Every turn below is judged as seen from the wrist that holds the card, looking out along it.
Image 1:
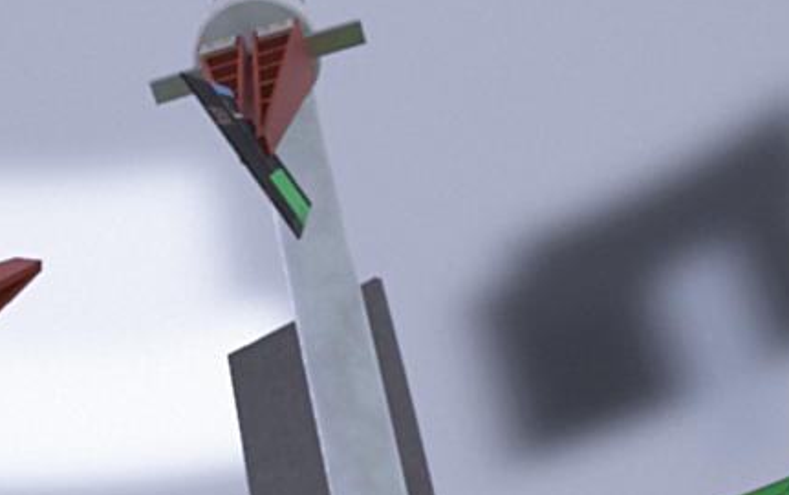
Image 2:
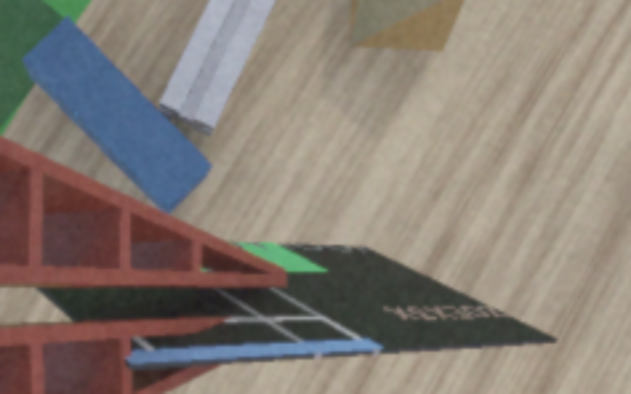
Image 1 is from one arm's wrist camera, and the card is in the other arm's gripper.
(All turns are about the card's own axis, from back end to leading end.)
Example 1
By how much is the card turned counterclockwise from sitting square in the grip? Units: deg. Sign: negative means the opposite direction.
-20
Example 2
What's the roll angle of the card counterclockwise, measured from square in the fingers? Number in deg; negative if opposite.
-20
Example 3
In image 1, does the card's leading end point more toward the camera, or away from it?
toward
